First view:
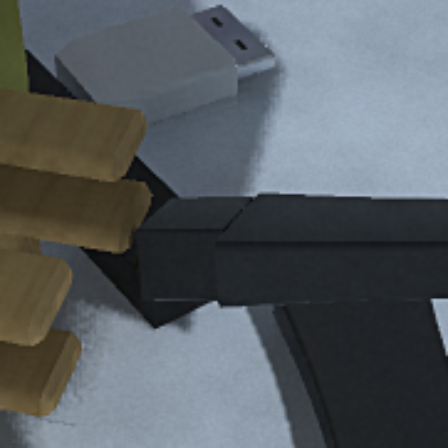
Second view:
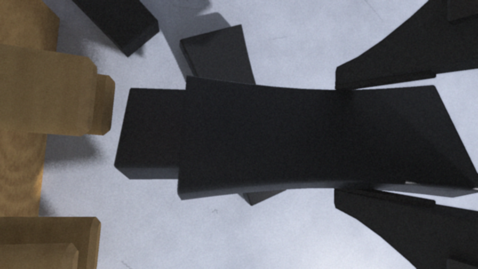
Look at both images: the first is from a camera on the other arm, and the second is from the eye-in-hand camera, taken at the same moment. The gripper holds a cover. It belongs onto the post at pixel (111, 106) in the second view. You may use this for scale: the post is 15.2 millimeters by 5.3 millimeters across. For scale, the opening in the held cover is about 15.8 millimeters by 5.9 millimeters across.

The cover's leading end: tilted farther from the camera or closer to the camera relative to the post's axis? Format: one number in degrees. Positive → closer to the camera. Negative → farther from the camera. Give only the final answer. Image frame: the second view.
-9
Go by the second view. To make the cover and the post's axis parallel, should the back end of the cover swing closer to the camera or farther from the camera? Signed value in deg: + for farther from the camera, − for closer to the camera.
+9
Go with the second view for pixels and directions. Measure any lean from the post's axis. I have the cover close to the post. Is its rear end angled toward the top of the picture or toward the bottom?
Top
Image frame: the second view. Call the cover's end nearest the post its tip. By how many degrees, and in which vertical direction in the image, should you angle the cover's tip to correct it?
4° up
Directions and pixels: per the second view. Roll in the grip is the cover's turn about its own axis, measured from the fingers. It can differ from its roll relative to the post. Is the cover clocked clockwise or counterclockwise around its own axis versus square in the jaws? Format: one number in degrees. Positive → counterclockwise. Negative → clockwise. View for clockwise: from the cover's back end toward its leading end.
-25
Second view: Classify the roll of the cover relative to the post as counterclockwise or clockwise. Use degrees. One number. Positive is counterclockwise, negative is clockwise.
-25
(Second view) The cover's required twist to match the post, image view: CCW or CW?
CCW
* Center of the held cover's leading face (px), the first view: x=156, y=247
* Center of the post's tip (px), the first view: x=140, y=218
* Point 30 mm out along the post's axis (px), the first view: x=320, y=249
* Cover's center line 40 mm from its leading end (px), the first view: x=409, y=246
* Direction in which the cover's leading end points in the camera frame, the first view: [-0.97, -0.02, 0.25]
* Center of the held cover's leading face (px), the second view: x=129, y=133
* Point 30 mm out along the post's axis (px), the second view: x=227, y=118
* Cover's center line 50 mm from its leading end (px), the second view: x=318, y=136
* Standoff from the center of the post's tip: 4.8 mm
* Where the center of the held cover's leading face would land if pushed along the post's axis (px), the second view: x=108, y=131
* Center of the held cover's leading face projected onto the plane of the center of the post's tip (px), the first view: x=127, y=242
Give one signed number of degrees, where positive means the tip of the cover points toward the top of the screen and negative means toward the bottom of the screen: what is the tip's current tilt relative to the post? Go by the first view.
-10
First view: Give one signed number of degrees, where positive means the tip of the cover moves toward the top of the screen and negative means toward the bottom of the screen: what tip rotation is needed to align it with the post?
10
